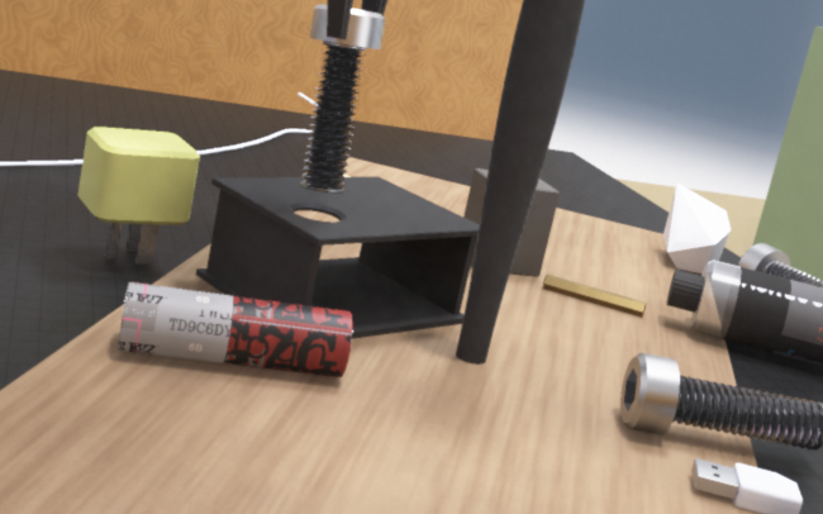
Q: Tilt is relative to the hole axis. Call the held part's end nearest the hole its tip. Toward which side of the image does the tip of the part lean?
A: Right
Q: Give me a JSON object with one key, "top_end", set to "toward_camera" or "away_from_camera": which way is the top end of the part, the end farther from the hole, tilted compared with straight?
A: {"top_end": "away_from_camera"}
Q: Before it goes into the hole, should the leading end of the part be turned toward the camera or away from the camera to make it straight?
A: away
